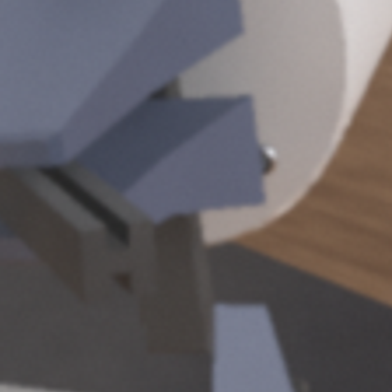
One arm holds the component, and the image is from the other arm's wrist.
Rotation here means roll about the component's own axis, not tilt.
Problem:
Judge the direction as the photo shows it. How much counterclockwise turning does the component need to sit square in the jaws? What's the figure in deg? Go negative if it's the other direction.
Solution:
8
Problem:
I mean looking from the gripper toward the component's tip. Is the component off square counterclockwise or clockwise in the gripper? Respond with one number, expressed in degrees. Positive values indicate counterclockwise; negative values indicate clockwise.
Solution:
8
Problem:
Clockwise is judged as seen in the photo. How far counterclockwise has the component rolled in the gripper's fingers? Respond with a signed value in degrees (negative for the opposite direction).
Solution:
-8
